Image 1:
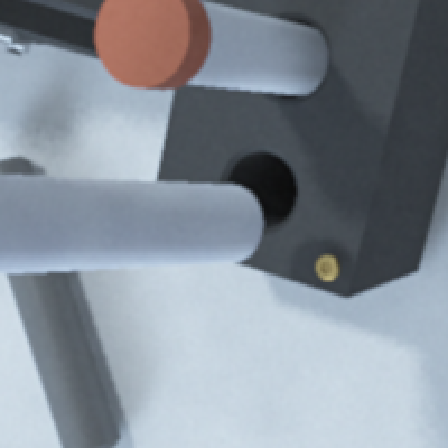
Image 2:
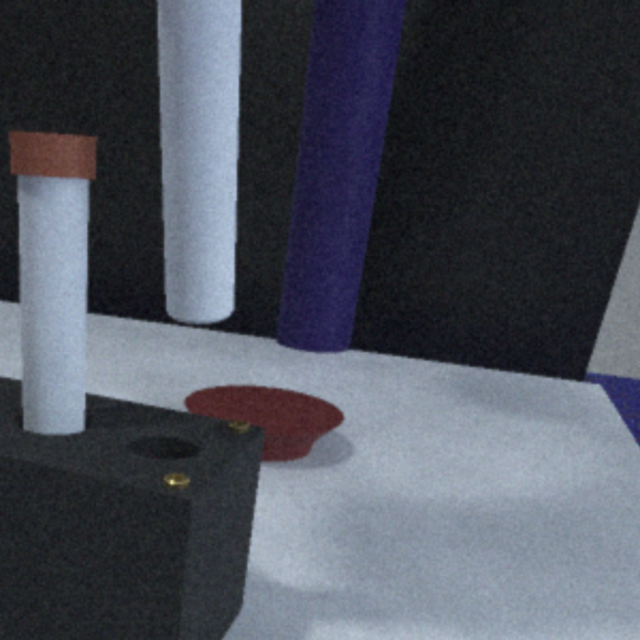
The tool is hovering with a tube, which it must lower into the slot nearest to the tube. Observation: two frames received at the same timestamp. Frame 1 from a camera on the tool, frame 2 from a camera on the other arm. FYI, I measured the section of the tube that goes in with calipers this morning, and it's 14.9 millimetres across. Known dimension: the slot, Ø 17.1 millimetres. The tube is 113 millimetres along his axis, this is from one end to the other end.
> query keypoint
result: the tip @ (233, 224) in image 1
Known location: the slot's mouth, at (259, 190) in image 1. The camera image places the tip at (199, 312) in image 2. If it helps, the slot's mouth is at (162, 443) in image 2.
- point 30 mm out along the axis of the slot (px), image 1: (196, 196)
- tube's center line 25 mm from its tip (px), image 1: (149, 224)
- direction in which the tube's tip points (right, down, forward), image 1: [0.61, 0.00, 0.79]
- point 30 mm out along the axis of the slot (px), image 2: (171, 312)
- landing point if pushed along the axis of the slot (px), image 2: (189, 435)
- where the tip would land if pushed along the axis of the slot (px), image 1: (291, 214)

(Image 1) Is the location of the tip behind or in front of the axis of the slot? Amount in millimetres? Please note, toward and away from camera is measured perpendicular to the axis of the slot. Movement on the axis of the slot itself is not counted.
6.9 mm in front

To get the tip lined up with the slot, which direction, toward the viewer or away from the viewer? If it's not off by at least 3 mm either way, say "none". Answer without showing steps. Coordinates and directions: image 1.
away

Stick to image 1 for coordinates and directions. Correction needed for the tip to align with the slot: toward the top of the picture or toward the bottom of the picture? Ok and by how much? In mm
6.2 mm up

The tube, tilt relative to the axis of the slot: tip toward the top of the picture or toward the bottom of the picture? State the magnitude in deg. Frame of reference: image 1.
5.0 deg down

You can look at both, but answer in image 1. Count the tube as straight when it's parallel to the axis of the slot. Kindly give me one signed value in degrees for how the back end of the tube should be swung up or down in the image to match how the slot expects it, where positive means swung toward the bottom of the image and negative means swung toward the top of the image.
+5.0°

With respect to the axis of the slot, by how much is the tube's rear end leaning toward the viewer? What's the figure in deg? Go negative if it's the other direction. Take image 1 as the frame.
-10.2

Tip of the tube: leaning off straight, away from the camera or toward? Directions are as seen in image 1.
Toward
